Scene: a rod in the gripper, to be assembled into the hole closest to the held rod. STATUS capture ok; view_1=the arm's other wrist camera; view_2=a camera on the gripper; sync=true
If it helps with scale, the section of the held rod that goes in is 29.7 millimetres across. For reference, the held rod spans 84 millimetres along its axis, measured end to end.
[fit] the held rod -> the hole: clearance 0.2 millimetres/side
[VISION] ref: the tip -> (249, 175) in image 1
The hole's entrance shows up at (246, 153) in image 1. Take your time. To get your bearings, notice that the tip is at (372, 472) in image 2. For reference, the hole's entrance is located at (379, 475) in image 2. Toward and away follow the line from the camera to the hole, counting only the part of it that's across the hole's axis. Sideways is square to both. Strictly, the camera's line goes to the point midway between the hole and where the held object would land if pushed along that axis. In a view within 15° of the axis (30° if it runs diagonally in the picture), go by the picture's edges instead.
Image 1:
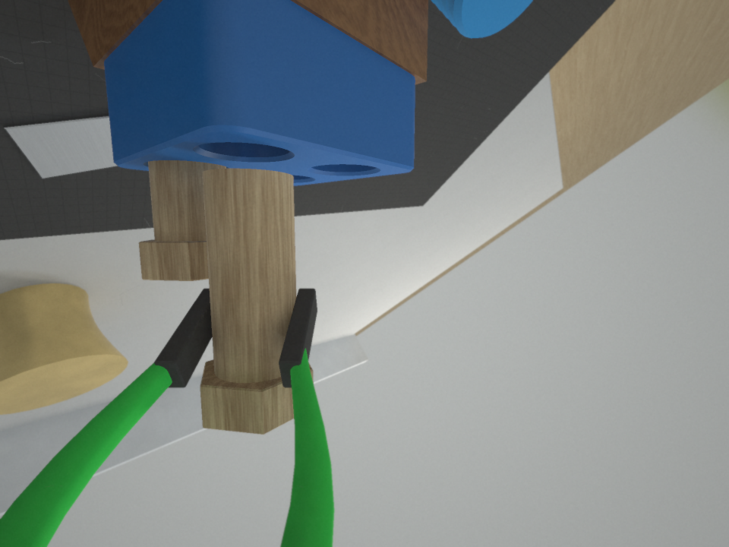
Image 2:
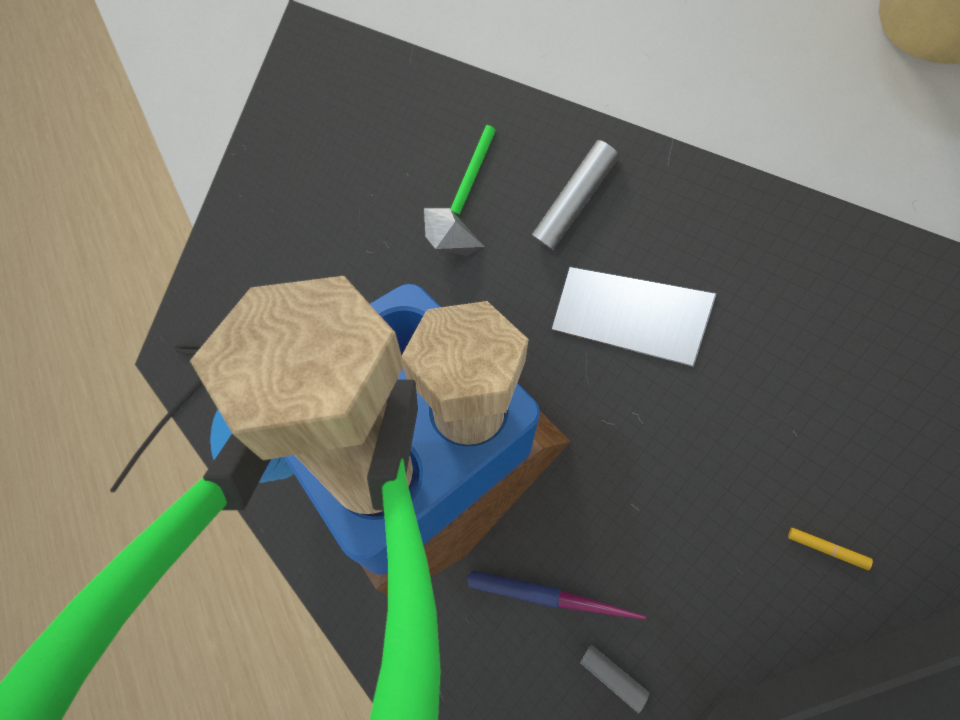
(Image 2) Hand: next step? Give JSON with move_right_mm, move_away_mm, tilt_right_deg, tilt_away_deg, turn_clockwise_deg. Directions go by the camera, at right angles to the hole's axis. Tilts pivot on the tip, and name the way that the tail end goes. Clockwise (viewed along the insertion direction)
{"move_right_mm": 1.9, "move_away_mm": 0.4, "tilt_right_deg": 0, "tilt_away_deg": 0, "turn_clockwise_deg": 0}
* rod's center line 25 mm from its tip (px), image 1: (252, 247)
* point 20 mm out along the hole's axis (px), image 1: (248, 212)
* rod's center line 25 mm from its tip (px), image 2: (356, 447)
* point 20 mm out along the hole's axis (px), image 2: (368, 456)
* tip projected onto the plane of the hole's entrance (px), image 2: (376, 479)
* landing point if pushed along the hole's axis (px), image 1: (248, 152)
